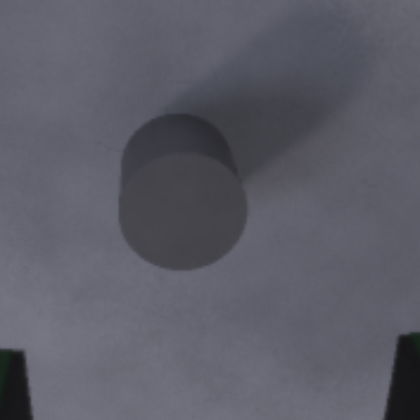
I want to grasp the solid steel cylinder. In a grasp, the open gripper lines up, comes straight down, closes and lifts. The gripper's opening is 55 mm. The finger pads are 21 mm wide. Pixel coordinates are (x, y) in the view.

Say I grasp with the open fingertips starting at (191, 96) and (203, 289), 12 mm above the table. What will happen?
It's held firmly, and lifts cleanly.
